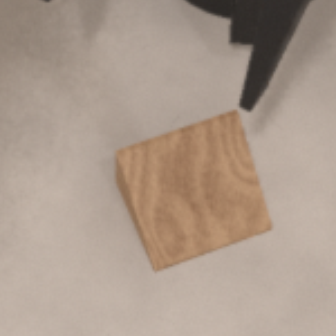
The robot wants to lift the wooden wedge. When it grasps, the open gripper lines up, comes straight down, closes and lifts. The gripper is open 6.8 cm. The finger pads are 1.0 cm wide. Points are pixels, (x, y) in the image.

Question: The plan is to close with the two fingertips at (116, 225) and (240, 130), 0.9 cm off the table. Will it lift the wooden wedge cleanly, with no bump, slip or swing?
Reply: Yes
